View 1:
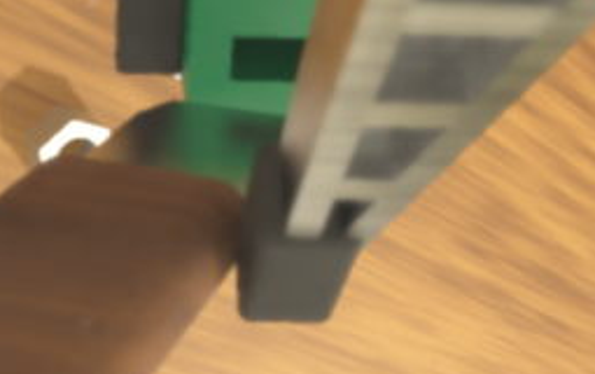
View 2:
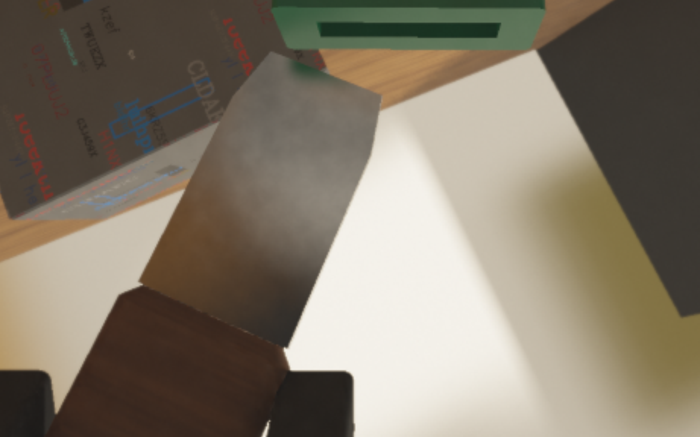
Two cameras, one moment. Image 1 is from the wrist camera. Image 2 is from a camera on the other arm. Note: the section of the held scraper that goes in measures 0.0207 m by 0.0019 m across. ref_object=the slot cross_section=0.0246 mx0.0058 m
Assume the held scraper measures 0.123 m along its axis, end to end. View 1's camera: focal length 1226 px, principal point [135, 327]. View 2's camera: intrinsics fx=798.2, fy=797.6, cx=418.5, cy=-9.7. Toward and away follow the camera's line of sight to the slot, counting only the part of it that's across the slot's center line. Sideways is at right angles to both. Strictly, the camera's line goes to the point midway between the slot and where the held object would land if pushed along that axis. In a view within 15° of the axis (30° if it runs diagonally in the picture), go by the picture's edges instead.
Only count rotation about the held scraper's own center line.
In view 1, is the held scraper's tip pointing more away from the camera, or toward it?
away
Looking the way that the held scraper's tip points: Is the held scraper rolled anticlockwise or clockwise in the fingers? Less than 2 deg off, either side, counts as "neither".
neither
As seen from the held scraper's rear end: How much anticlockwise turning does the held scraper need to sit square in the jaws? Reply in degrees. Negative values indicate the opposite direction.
0
